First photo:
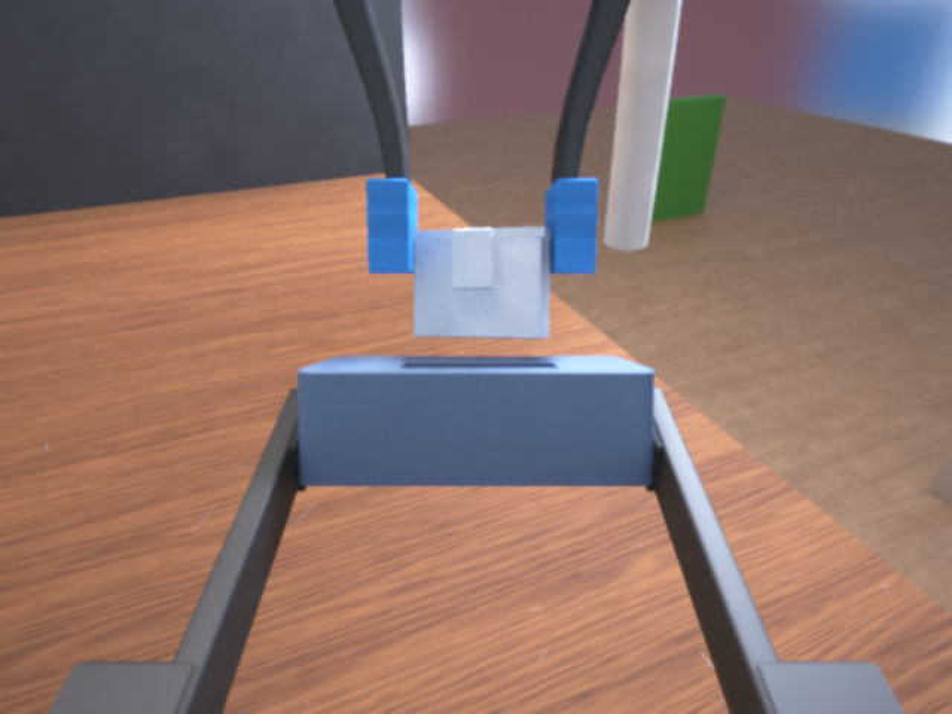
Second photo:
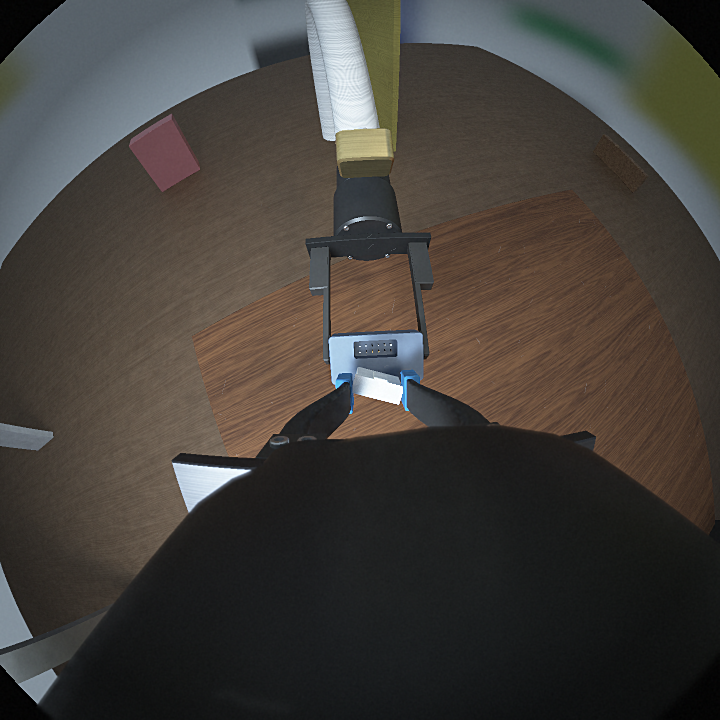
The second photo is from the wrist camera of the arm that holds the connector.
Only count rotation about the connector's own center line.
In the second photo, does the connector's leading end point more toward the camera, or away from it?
Away
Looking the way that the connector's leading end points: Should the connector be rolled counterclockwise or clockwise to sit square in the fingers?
Counterclockwise
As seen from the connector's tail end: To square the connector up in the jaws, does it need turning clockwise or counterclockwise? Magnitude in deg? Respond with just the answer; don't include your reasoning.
17.7° counterclockwise
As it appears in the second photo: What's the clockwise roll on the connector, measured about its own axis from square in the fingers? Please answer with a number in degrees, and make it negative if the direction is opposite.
17.7
